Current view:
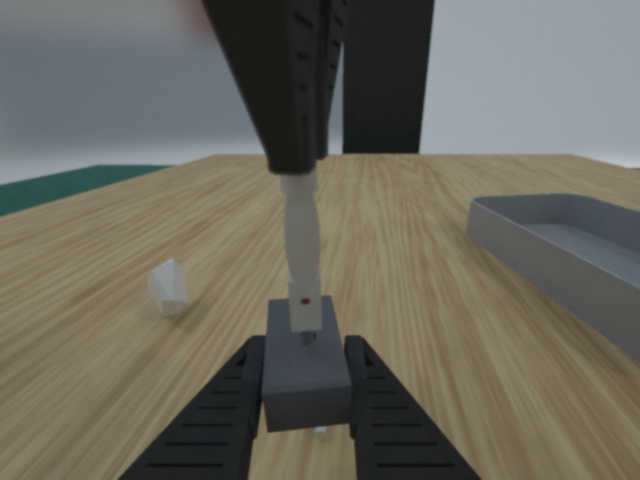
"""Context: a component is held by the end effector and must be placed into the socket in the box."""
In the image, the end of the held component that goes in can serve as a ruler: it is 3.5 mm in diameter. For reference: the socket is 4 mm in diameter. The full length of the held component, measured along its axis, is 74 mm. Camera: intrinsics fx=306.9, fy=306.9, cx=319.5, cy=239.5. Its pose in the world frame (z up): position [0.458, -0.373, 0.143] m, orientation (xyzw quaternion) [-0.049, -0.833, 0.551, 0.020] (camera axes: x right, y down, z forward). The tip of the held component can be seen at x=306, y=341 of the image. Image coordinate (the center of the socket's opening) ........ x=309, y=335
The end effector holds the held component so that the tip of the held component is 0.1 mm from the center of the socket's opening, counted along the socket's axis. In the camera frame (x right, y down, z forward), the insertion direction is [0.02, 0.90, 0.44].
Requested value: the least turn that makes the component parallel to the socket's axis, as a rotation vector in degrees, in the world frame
[0, 0, 0]

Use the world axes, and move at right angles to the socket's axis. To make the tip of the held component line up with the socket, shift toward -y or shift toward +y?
-y

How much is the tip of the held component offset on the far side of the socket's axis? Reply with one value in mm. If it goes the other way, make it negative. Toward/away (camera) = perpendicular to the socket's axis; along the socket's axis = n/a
-2

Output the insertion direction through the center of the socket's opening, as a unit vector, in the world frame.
[0.00, -0.06, -1.00]

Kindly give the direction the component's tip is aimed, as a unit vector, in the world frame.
[0.00, -0.06, -1.00]
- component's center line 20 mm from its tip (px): x=304, y=282
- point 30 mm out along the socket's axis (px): x=305, y=244
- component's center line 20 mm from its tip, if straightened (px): x=304, y=282
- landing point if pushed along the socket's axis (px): x=307, y=342
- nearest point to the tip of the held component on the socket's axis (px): x=309, y=335
